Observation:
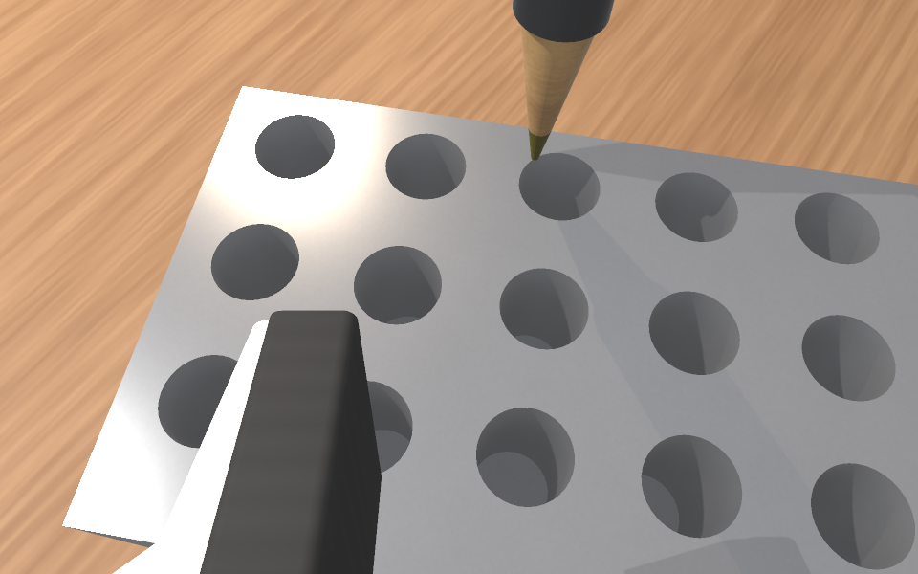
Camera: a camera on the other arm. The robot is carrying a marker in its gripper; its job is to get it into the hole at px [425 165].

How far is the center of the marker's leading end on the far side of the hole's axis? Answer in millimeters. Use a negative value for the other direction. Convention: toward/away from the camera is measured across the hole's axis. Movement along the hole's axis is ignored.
3.8
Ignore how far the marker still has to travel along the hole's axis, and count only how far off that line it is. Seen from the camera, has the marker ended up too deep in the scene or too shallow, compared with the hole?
Too deep
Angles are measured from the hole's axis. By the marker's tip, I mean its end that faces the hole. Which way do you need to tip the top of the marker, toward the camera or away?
toward
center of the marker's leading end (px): [534, 157]
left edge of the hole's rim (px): [385, 162]
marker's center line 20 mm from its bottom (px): [547, 87]
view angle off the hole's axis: 36 degrees
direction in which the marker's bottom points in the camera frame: [-0.02, 0.48, 0.88]
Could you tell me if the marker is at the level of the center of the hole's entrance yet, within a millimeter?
yes
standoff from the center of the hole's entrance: 0.4 mm
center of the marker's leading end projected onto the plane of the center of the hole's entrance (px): [534, 158]
